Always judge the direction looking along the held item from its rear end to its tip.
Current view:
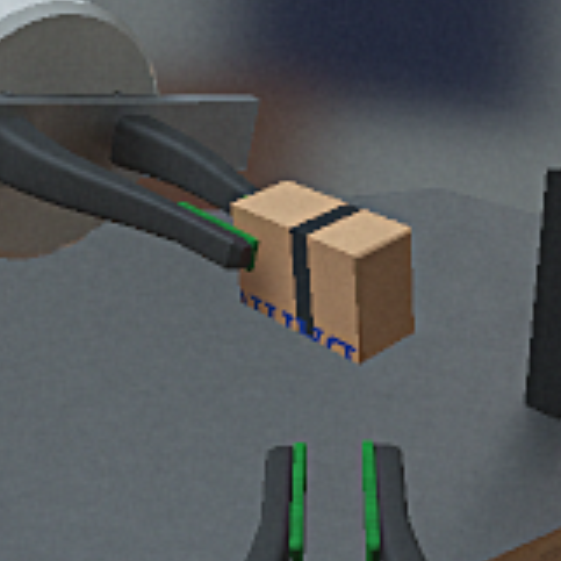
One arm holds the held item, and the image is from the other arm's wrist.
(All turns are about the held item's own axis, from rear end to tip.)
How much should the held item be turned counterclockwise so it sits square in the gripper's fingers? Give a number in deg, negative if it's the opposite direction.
16
